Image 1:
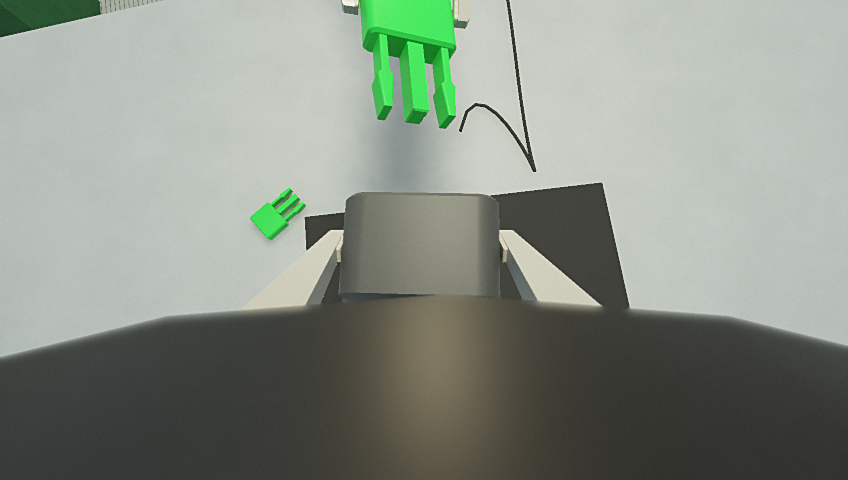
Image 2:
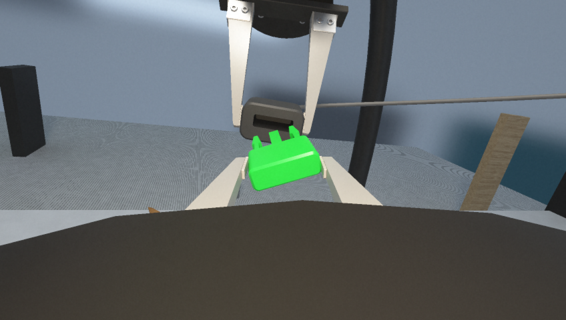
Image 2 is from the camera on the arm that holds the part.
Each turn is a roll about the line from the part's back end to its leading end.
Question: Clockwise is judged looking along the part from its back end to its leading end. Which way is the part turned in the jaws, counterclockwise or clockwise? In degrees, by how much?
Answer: Counterclockwise, 14°
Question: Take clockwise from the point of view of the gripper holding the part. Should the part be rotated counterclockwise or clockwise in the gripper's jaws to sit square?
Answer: Clockwise
